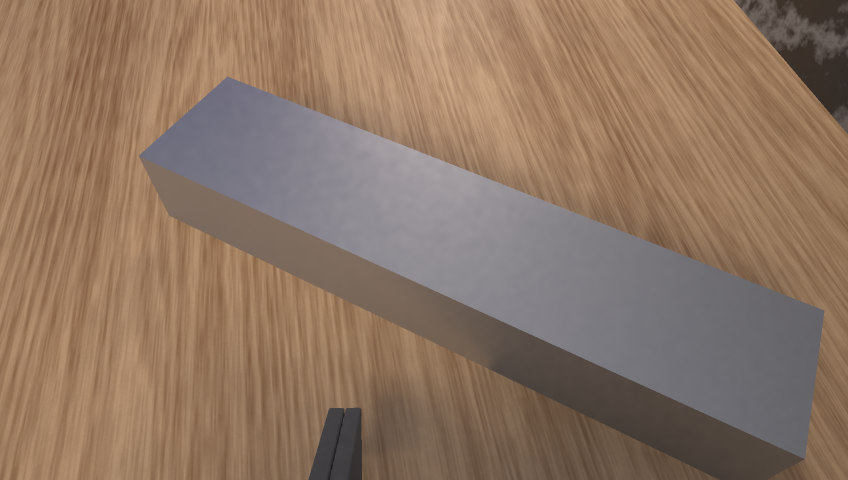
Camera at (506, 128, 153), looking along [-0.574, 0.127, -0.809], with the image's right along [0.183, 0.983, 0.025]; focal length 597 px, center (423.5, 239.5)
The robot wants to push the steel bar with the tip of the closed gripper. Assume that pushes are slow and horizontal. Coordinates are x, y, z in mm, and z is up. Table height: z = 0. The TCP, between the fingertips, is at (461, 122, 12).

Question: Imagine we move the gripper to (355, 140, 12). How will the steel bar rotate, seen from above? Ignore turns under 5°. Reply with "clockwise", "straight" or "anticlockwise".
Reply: clockwise
